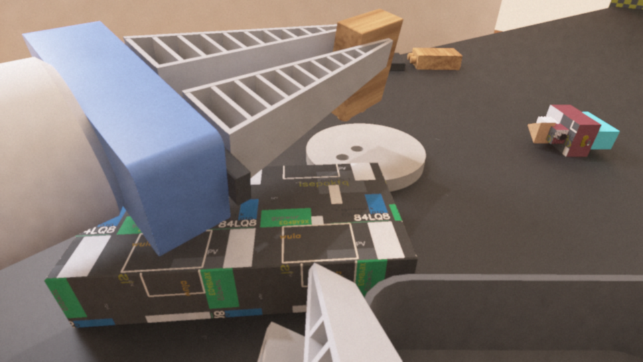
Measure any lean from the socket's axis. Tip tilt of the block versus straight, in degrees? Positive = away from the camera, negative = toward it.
+11°
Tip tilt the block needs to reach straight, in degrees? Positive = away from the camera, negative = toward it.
-11°
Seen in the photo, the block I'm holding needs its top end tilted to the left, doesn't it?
Yes
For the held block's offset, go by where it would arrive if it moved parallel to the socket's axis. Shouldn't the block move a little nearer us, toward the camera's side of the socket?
Yes
